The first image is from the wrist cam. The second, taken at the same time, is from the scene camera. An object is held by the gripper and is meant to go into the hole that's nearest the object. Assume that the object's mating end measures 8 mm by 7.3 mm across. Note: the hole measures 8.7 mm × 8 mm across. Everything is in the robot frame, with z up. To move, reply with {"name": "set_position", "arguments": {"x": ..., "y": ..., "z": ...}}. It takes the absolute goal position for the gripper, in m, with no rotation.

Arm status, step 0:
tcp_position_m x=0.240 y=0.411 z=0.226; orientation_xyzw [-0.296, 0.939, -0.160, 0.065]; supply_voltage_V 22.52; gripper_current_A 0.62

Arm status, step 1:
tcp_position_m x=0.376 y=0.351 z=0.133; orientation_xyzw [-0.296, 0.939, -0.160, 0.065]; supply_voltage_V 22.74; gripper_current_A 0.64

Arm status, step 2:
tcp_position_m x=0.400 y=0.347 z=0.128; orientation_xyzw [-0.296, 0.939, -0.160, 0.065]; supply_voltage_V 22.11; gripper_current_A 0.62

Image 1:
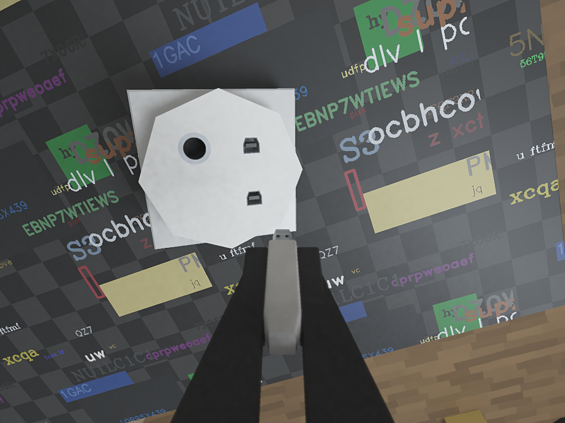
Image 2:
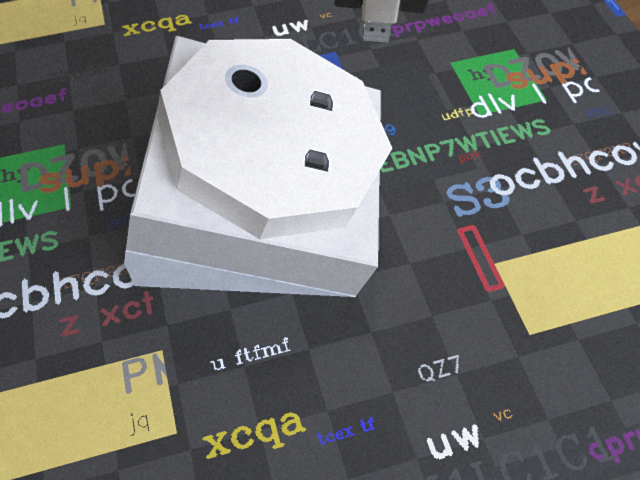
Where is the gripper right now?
x=0.400 y=0.347 z=0.128
